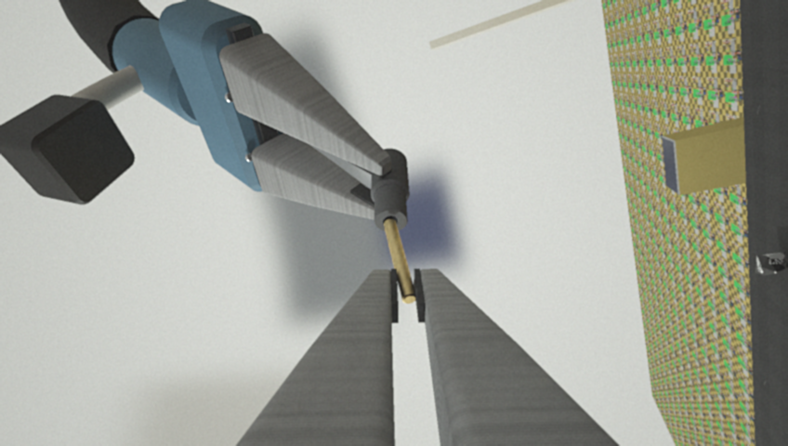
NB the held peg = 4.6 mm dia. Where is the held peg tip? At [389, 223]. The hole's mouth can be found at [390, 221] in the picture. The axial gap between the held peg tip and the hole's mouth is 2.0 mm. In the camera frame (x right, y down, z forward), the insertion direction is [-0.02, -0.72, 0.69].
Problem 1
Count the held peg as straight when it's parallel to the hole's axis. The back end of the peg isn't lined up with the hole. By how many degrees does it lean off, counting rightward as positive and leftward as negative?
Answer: +9°
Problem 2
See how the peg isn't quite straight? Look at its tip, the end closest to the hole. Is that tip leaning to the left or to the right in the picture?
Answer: Left
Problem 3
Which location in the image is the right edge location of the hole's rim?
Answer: [397, 221]
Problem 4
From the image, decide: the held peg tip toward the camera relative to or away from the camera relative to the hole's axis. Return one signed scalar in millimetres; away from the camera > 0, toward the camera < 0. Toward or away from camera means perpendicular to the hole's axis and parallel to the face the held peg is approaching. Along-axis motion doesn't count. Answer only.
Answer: -1.3
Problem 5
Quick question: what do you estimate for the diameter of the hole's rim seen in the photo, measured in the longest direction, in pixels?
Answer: 14
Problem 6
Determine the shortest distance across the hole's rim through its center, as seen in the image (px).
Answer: 10
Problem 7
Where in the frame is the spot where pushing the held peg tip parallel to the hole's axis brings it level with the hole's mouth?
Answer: [389, 219]
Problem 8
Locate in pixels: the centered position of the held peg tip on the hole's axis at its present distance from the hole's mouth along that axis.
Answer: [391, 225]
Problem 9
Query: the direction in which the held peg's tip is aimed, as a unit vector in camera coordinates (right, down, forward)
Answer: [-0.18, -0.64, 0.75]
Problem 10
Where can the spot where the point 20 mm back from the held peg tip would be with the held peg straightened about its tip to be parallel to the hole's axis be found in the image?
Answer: [390, 265]
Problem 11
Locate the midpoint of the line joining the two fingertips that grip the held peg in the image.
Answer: [405, 276]
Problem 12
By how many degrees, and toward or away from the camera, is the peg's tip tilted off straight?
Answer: 5 degrees, away from the camera.
